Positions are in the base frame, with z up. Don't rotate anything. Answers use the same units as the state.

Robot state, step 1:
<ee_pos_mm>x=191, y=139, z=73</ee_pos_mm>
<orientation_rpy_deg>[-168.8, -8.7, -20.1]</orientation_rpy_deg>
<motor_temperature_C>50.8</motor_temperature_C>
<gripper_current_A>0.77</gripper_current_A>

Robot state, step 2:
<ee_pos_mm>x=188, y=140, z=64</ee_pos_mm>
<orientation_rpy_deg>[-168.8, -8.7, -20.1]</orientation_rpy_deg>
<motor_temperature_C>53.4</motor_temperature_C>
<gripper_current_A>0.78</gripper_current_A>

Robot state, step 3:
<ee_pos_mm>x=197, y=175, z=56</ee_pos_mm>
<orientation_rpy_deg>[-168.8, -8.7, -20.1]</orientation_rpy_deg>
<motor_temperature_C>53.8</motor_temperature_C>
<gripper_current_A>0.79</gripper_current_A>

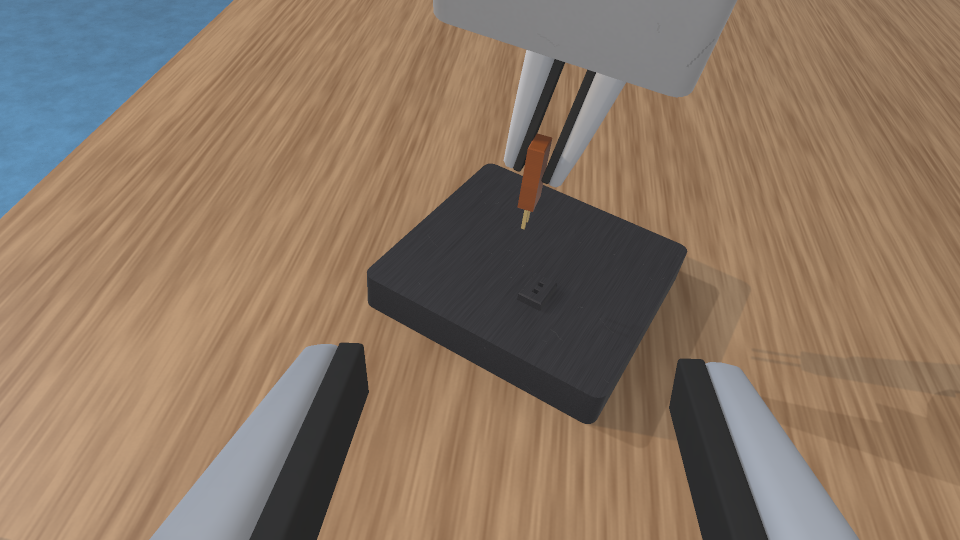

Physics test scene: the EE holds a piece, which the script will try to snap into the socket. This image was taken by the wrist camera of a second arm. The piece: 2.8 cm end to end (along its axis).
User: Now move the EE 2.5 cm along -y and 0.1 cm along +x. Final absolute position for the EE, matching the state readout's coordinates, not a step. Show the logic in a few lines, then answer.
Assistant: Now at x=197, y=175, z=56
Move by x=1, y=-25, z=0
x: 197 + 1 = 198
y: 175 - 25 = 150
z: 56 + 0 = 56
Answer: x=198, y=150, z=56

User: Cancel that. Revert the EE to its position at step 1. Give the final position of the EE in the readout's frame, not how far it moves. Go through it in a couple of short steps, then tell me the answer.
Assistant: Now at x=197, y=175, z=56
Move by x=-6, y=-36, z=17
x: 197 - 6 = 191
y: 175 - 36 = 139
z: 56 + 17 = 73
Answer: x=191, y=139, z=73
